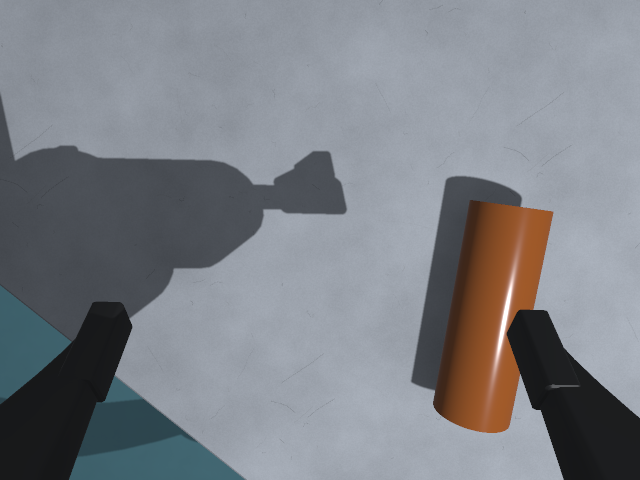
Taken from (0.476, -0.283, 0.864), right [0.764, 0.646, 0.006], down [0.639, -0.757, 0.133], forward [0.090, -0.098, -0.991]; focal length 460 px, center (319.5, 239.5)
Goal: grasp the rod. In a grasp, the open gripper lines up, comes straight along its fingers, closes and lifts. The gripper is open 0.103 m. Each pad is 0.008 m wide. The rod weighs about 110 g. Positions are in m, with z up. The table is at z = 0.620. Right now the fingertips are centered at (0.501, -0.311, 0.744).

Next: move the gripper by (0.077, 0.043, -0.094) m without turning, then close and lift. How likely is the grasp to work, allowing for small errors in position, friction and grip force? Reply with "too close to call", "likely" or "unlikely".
too close to call

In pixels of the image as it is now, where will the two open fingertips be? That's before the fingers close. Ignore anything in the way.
(391, 290) and (605, 294)
